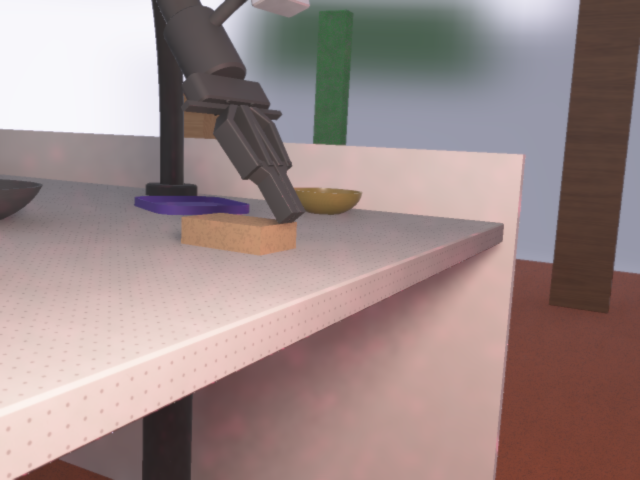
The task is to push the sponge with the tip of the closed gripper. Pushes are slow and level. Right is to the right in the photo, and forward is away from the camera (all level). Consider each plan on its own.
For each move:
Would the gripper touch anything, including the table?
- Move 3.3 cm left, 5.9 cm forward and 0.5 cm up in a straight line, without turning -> No.
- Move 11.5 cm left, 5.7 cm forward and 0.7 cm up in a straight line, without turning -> No.
